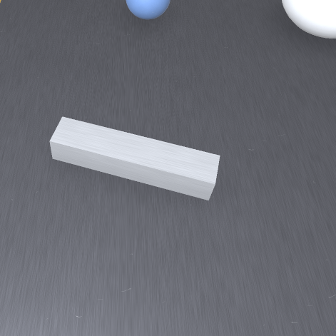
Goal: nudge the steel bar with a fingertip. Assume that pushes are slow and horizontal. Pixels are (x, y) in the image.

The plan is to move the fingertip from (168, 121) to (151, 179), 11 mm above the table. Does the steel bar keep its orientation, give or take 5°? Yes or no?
No
